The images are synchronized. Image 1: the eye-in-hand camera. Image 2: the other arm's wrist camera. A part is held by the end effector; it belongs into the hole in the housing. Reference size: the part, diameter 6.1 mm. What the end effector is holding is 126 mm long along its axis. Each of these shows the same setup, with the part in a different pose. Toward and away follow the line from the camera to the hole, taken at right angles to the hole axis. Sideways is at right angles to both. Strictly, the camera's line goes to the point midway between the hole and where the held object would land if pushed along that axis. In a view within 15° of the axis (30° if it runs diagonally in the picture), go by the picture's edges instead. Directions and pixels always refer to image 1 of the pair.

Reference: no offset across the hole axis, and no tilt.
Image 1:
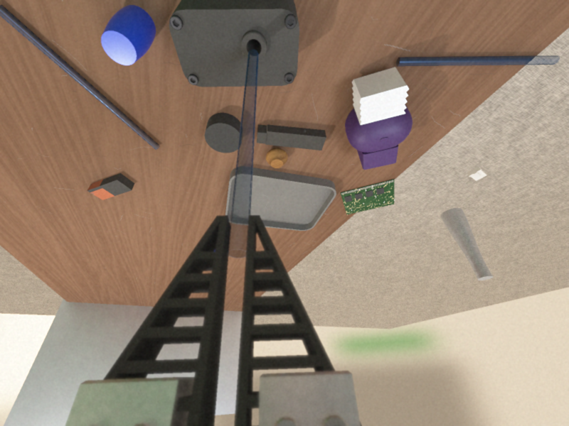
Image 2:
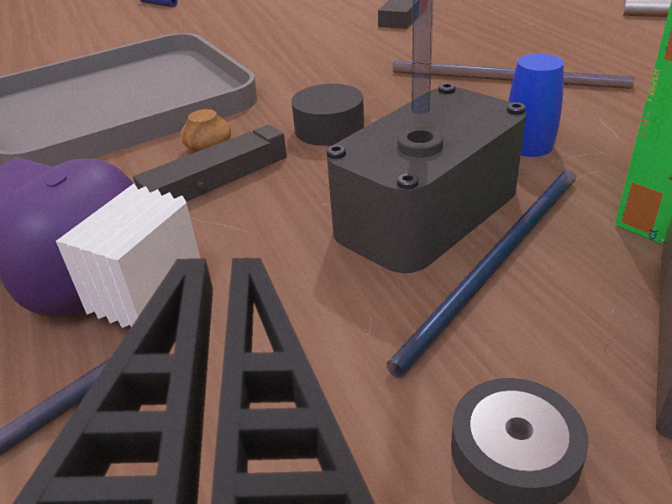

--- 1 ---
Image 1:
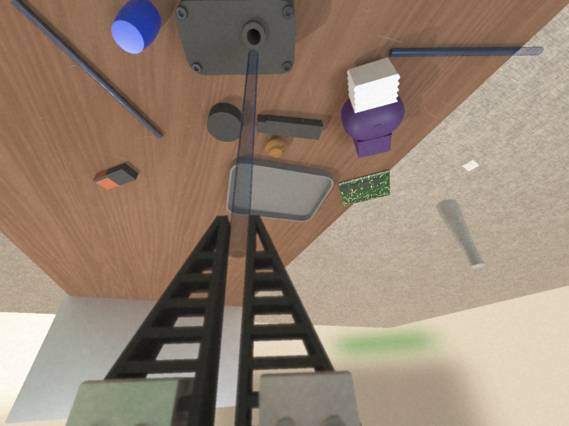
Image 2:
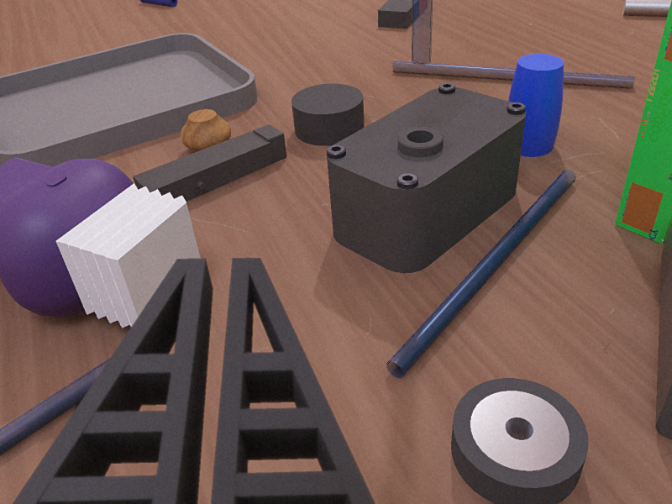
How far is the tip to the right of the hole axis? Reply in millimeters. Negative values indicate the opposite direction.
+0.7

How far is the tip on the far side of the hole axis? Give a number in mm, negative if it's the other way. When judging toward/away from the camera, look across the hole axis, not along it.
-0.5
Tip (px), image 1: (253, 55)
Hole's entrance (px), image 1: (253, 36)

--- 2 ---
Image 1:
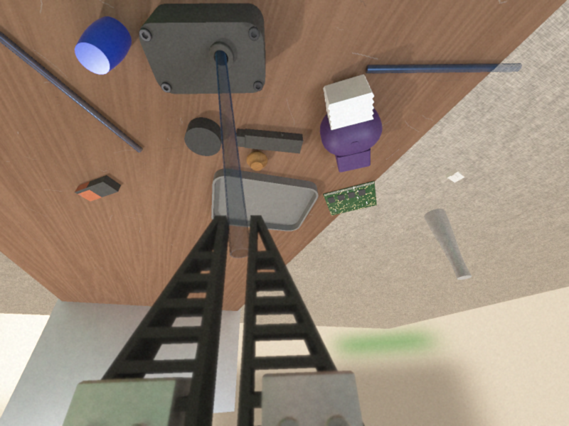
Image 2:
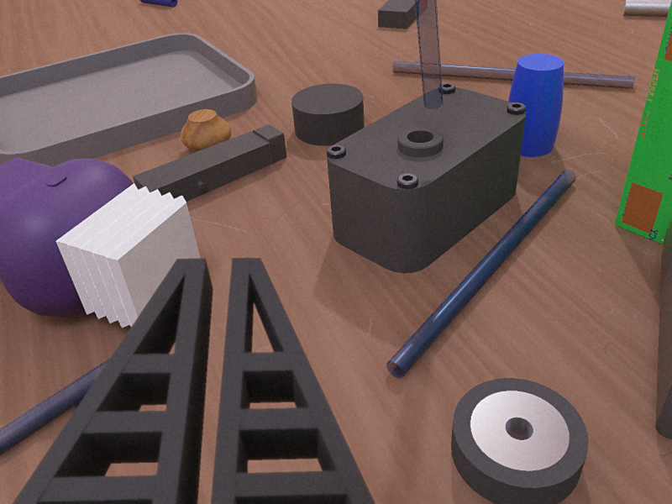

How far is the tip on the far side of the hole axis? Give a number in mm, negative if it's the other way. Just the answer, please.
-8.0
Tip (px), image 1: (220, 55)
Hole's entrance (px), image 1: (221, 58)
